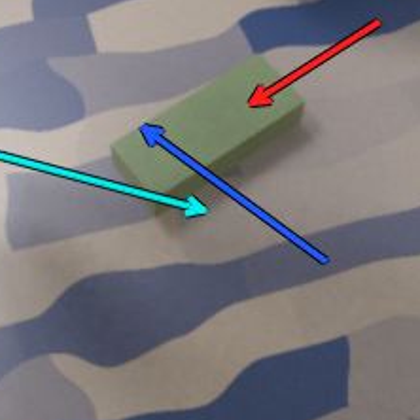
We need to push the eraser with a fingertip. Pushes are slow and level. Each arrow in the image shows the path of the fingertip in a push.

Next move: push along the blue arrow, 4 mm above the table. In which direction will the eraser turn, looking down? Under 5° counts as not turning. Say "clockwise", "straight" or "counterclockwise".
clockwise
